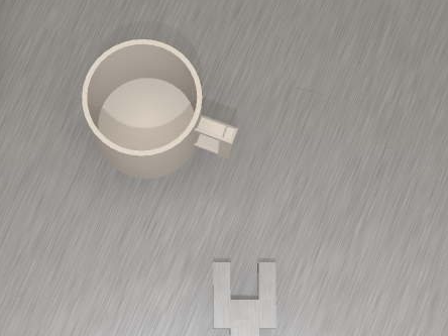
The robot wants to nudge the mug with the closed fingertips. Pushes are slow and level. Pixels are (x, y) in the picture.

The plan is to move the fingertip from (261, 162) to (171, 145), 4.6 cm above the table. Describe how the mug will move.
It slides, and turns clockwise by about 10° (seen from above).
